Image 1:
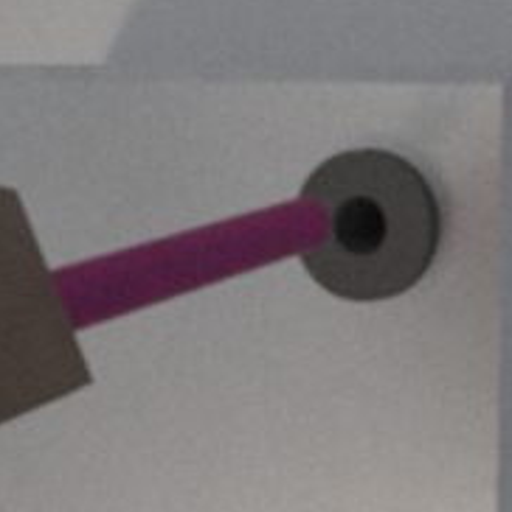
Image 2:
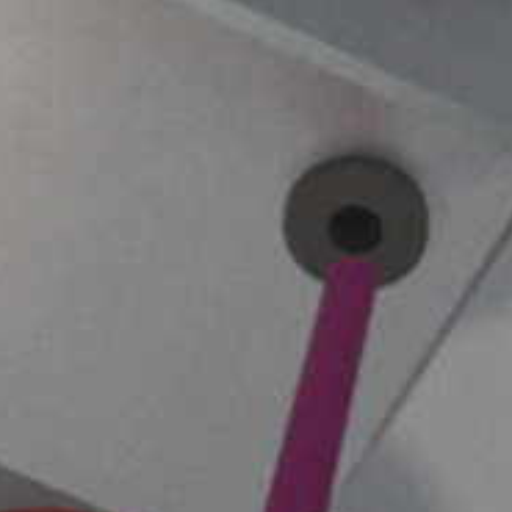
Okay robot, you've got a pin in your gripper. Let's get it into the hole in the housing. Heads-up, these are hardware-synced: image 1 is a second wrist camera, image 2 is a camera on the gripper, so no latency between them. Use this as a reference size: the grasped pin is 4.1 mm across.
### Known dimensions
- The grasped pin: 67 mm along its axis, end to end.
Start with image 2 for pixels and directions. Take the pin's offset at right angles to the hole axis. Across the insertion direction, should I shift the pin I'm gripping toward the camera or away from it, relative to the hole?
I should shift it away from the camera.
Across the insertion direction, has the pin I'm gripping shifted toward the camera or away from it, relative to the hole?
It has shifted toward the camera.
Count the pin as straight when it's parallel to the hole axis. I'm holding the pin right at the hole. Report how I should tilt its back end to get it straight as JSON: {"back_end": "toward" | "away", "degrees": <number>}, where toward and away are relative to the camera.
{"back_end": "toward", "degrees": 5}
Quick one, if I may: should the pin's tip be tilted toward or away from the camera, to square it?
Away
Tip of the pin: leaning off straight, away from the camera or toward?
Toward
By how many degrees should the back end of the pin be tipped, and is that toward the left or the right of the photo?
7°, toward the right.
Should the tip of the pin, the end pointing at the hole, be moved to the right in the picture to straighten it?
No
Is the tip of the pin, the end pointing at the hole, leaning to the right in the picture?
Yes
